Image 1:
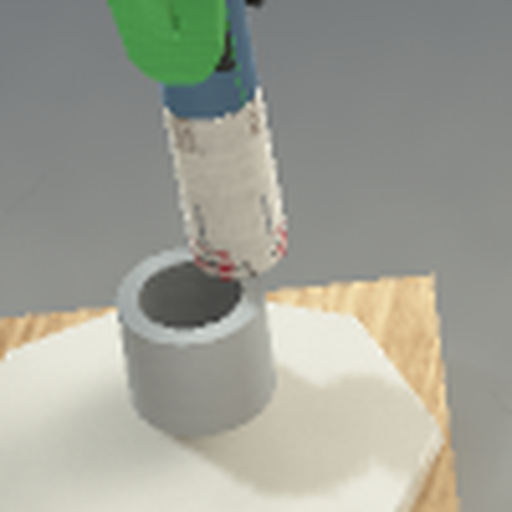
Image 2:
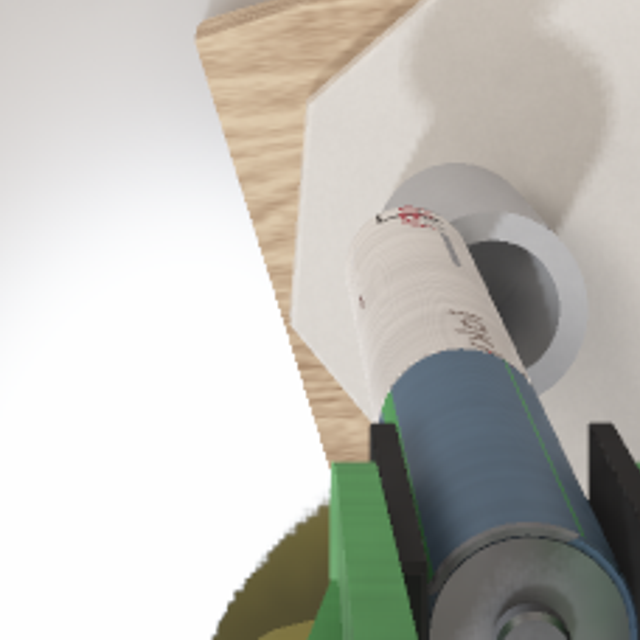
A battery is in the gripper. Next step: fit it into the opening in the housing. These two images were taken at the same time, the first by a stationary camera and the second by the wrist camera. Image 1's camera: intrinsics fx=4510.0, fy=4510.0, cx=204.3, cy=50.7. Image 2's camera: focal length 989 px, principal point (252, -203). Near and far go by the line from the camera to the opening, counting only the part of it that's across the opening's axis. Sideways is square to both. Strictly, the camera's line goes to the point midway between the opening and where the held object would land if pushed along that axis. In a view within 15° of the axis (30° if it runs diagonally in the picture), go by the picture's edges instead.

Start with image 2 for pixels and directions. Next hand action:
Swing the battery's tail end 3° to the right and 2° toward the viewer, pivoting on its tip. Move the battery 7 mm to the right and 9 mm away from the viewer. Then guide it straight in.
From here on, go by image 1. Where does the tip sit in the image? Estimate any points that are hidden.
(240, 250)
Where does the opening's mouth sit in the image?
(190, 294)
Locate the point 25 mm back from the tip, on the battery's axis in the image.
(215, 116)
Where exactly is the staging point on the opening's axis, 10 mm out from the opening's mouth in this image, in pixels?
(182, 243)
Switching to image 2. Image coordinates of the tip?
(407, 267)
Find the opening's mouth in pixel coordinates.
(493, 308)
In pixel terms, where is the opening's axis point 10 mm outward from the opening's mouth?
(519, 352)
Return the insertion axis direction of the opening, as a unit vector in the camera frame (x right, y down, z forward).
[-0.03, 0.06, 1.00]
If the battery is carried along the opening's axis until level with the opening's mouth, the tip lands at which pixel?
(406, 264)
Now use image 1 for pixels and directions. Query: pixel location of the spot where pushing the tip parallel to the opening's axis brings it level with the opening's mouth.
(241, 254)
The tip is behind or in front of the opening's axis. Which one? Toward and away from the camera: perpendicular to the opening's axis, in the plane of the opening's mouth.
behind
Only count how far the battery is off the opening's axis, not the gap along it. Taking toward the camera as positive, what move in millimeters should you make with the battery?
8 mm
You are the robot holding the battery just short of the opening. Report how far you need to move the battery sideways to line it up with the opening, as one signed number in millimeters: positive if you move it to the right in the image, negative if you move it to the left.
-8 mm
